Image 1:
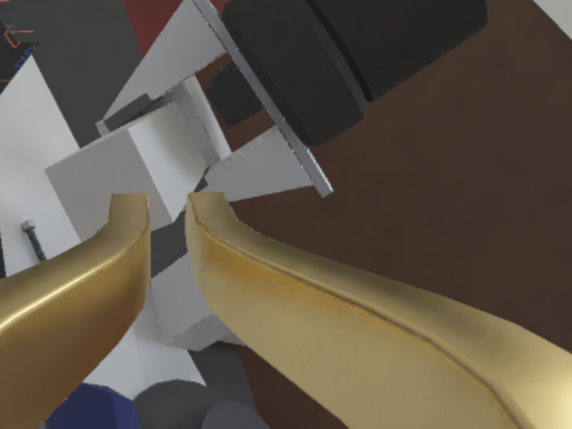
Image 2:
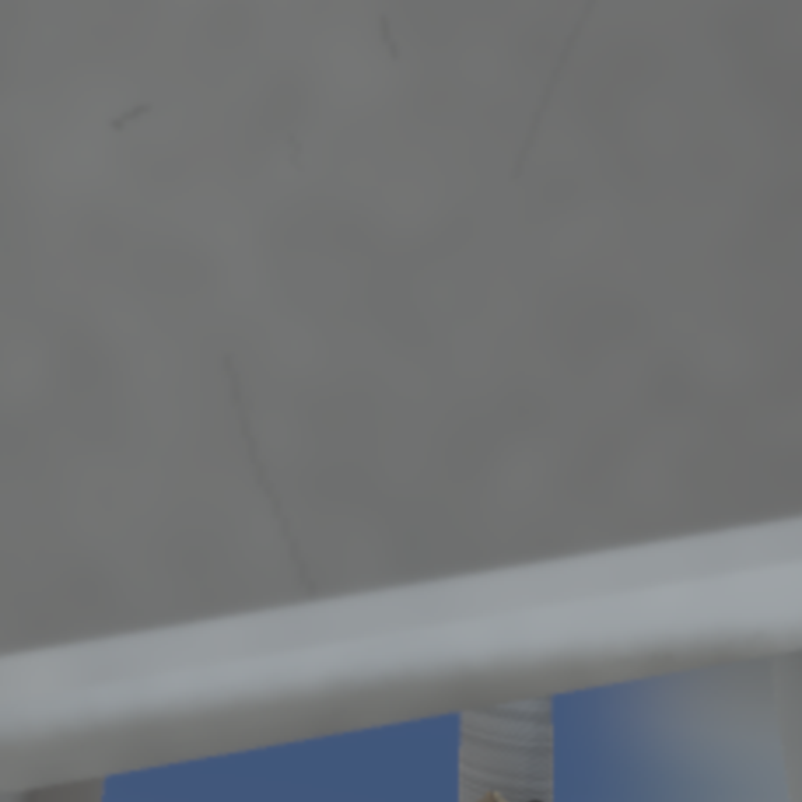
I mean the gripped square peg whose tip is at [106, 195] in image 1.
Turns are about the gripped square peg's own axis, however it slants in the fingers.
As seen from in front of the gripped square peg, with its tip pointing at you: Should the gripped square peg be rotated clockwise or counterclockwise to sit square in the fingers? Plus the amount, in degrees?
8.6° counterclockwise
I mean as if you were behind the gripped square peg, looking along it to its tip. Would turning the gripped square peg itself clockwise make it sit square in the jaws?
Yes
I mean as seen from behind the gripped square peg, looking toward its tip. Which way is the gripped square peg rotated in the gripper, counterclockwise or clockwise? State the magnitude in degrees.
8.6° counterclockwise
